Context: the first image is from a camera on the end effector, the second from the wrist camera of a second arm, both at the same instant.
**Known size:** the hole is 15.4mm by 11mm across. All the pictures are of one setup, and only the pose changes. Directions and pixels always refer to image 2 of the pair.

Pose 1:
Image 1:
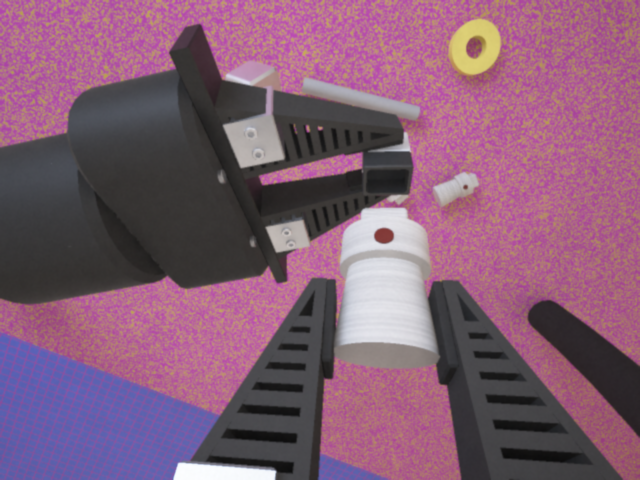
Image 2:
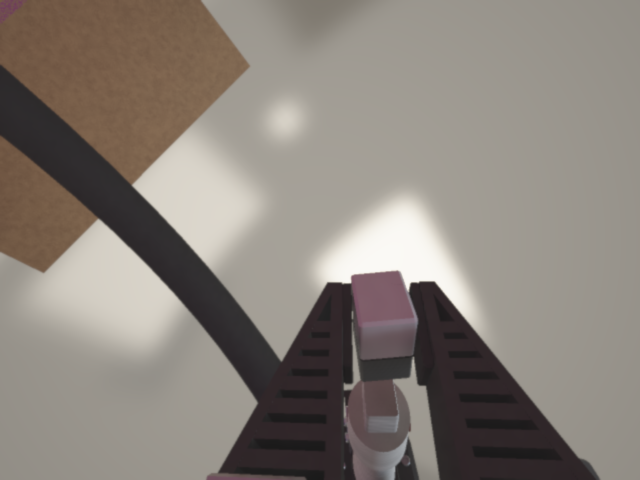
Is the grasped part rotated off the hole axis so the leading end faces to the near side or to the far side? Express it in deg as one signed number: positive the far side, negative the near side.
3
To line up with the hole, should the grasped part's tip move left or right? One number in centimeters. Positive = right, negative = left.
0.0
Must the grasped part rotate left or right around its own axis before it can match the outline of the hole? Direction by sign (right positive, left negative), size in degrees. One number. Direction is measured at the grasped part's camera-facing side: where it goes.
4
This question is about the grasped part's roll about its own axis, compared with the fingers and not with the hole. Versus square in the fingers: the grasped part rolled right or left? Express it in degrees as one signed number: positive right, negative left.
-4
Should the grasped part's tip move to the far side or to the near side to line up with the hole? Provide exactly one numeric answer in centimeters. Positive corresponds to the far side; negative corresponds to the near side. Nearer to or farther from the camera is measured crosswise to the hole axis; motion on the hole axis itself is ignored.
0.2
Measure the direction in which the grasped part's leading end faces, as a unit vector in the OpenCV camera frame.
[-0.04, -0.83, -0.55]
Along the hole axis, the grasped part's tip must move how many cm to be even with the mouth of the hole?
2.0 cm

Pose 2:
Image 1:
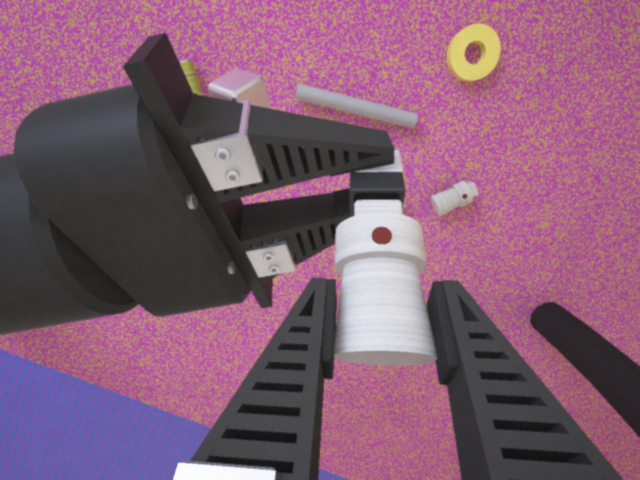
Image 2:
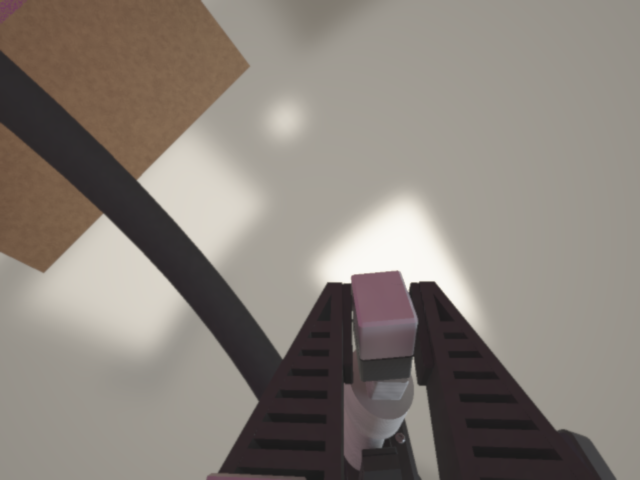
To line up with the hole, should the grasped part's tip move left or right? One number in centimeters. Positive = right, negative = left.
-0.2
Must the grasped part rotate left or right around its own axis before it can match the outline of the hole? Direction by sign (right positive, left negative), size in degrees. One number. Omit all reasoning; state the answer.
0
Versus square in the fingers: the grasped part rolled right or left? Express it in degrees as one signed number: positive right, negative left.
0
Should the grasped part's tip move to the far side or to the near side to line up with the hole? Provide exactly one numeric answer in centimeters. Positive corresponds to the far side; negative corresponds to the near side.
0.0
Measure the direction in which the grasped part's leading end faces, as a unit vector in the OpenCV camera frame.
[0.11, -0.80, -0.59]
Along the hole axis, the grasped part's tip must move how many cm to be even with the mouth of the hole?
0.5 cm

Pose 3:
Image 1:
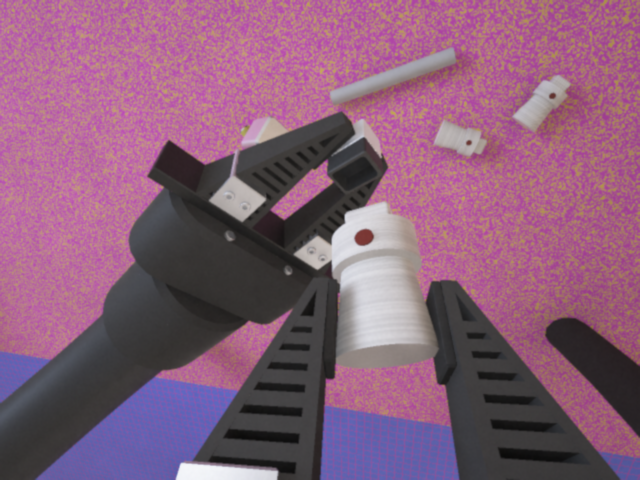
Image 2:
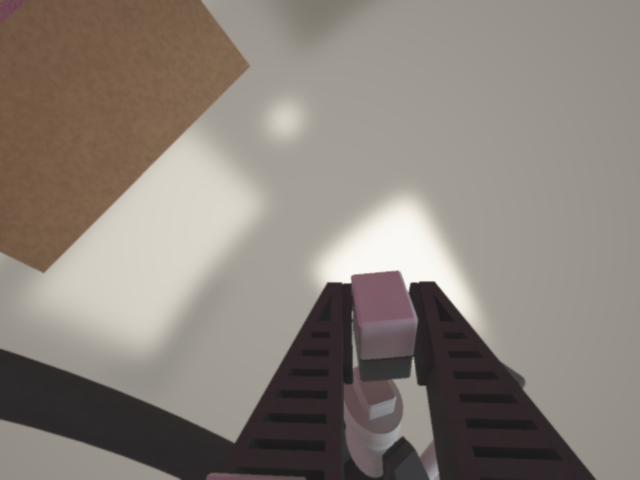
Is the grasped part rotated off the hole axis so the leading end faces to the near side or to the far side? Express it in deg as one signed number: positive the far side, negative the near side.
1
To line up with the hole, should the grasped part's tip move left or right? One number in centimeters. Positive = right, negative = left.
0.2
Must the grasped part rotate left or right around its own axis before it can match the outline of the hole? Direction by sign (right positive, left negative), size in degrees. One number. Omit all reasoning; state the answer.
-15
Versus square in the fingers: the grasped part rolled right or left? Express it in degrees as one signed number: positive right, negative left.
-19
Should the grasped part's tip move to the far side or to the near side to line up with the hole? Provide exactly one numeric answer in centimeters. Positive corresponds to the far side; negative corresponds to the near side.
-0.5
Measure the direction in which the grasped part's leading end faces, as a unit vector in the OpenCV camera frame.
[-0.02, -0.80, -0.59]
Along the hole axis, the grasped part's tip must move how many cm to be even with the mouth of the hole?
2.5 cm

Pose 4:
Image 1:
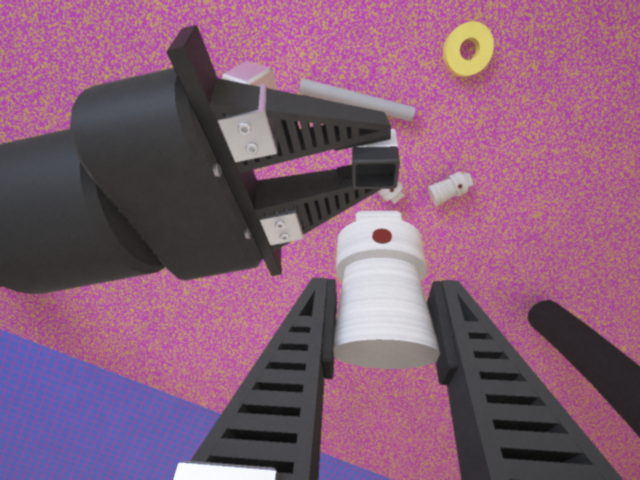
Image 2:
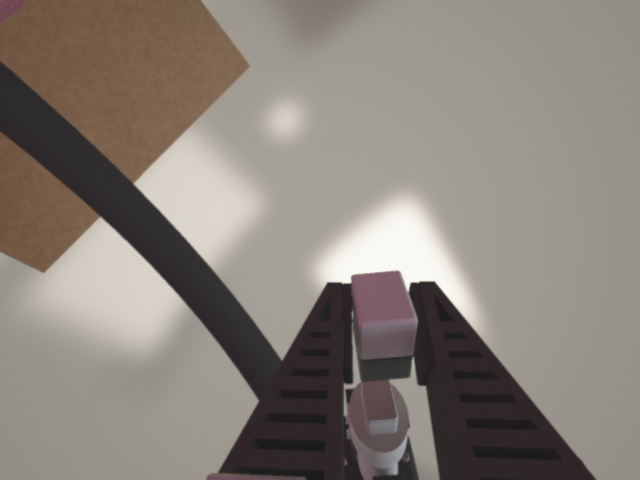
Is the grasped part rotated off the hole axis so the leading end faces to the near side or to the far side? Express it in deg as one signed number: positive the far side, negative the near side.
0
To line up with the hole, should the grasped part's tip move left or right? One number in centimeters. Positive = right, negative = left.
0.0
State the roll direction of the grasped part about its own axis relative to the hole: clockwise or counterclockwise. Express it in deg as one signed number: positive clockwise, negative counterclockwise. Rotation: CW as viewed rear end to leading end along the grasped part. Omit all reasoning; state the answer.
0
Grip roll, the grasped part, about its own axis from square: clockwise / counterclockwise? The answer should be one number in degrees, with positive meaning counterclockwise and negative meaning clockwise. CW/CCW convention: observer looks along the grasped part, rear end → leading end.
0
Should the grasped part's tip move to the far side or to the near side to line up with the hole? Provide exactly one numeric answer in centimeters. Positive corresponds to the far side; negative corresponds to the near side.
0.0
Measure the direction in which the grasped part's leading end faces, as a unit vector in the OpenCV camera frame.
[-0.09, -0.80, -0.59]
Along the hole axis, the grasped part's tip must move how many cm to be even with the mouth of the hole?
2.6 cm
